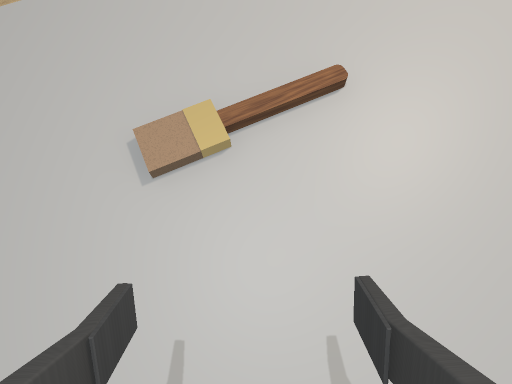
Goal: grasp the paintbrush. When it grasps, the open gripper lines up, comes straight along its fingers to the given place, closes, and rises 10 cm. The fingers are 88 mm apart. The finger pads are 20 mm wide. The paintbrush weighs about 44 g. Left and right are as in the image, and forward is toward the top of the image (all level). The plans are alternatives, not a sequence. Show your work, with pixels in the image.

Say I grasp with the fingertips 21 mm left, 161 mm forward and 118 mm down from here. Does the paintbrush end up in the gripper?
Open fingertips: (180, 126) and (278, 123)
Their height above the table: -2 mm
Way in: a finger hits the paintbrush at (172, 139).
Answer: No

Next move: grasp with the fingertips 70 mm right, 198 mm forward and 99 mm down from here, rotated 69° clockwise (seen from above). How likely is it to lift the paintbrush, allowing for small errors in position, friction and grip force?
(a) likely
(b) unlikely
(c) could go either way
Open fingertips: (309, 41) and (355, 115)
Their height above the table: 16 mm
Way in: clear.
The fingers overlap it by 2 mm from their tips.
Width at the pads: 17 mm
Once gripped, the pads press on it head-on.
Weight: about 44 g
Center of mass: (227, 120)
The pads can hold that.
Answer: a

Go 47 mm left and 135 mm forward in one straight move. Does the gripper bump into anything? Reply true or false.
Path of the gripper's tip: (244, 302) to (162, 47)
Height above the table: 115 mm to 115 mm
Nothing is in the way.
Answer: false
